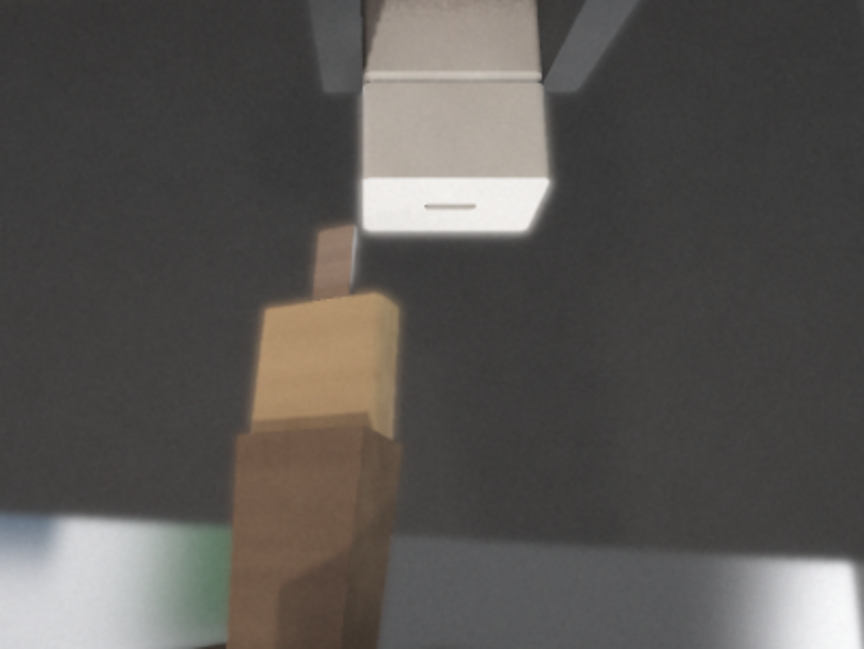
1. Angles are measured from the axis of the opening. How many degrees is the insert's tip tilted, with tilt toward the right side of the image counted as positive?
3°
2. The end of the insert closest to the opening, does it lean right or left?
It leans right.
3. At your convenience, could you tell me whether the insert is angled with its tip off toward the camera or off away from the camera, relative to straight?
Away
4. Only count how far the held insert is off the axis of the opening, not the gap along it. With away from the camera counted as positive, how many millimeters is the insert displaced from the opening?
1.1 mm
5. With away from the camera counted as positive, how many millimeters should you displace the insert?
-1.1 mm
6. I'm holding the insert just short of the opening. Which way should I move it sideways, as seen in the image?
Right.
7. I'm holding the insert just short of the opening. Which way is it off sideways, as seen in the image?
Left.
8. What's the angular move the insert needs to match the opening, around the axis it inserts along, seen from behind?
28 degrees clockwise
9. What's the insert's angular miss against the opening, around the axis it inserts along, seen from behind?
28 degrees counterclockwise
